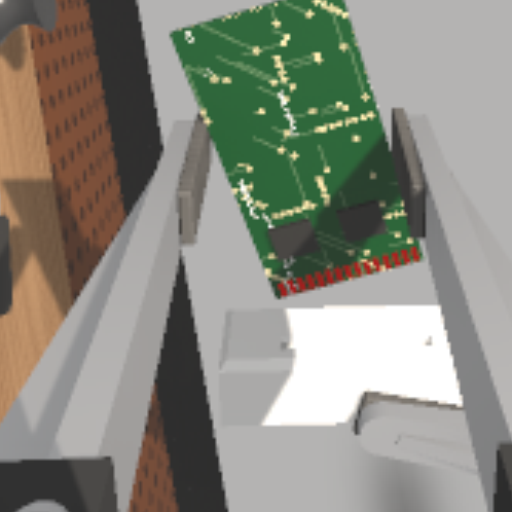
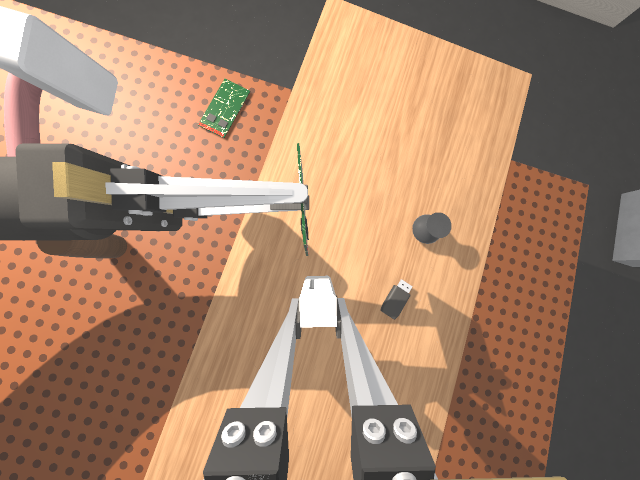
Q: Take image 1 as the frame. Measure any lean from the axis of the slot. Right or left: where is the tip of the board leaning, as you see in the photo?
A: right
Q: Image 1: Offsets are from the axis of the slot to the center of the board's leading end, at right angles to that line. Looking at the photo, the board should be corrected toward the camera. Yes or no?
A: No
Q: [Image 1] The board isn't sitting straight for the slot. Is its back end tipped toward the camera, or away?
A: Toward
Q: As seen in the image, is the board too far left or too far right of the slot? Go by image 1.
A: Too far left
